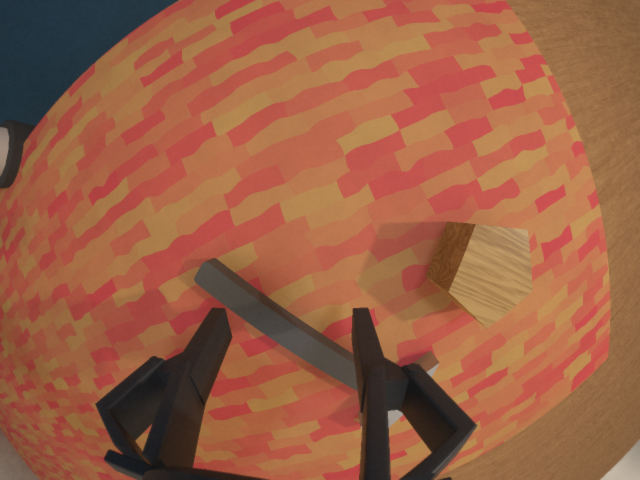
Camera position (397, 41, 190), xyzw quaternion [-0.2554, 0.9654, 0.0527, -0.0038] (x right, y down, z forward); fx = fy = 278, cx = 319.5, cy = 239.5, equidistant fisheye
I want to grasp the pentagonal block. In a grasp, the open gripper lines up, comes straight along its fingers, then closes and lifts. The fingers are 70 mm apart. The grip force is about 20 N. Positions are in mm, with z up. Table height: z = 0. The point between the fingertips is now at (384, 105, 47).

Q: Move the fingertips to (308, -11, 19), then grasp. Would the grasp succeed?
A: Yes.

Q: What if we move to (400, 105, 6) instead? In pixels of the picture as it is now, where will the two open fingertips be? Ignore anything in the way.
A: (227, 289) and (326, 289)

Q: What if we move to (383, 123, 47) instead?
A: (219, 345) and (336, 348)

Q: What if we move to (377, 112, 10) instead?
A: (250, 315) and (350, 314)

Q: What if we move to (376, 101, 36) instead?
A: (247, 317) and (364, 316)
